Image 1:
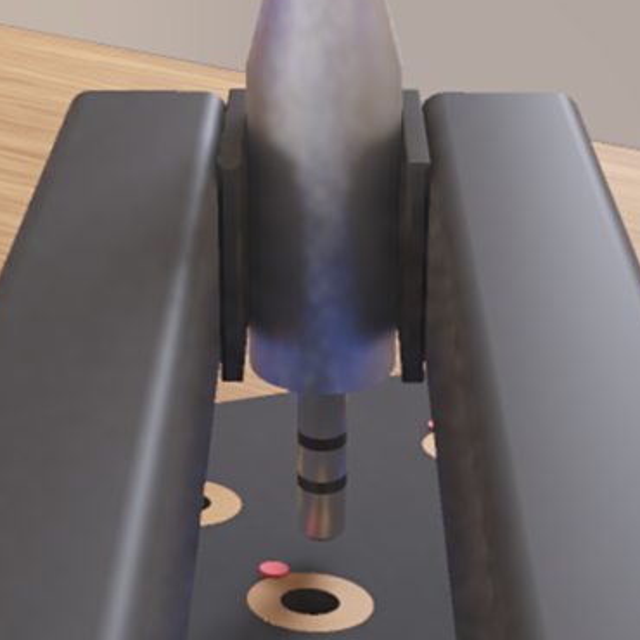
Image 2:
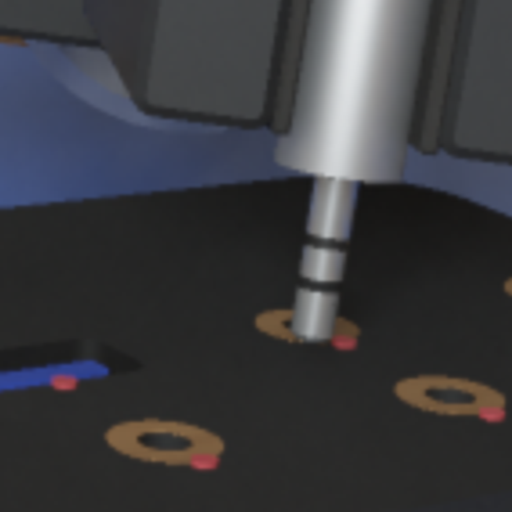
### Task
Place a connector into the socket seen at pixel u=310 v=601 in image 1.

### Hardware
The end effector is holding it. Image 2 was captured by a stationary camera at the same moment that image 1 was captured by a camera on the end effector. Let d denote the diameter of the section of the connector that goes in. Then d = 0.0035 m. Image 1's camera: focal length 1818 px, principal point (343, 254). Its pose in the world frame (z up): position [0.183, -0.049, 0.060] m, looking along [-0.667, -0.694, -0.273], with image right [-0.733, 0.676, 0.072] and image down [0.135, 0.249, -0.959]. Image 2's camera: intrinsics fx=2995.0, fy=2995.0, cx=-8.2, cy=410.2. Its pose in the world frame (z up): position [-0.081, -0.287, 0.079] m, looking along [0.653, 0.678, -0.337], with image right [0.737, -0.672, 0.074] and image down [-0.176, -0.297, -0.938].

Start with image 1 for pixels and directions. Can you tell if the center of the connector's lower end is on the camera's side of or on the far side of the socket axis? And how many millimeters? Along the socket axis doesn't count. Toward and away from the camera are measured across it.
far side, 8.2 mm
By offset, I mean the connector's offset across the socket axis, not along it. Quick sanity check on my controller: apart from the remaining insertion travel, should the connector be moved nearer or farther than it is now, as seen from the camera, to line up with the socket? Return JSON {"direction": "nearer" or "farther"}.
{"direction": "nearer"}
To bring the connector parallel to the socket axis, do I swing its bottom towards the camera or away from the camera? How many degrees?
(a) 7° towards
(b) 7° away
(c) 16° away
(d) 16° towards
a
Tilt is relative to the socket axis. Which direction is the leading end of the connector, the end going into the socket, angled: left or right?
right
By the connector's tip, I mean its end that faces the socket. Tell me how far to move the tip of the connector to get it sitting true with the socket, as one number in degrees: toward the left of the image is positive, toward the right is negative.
3°
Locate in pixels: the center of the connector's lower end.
(321, 532)
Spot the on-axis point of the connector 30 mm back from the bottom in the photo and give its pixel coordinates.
(323, 145)
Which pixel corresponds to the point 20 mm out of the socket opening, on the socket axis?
(330, 327)
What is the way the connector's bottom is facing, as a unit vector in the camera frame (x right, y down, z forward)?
[-0.01, 0.92, 0.39]
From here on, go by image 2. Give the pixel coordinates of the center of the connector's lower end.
(310, 339)
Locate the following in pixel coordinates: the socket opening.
(306, 326)
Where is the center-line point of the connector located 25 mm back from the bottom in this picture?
(361, 33)
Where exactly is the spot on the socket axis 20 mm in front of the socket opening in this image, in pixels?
(333, 94)
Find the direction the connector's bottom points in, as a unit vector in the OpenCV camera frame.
[-0.14, 0.97, 0.22]
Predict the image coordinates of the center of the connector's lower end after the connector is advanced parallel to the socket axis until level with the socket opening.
(308, 357)
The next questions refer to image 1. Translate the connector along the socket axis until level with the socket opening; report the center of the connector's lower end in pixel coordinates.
(320, 551)
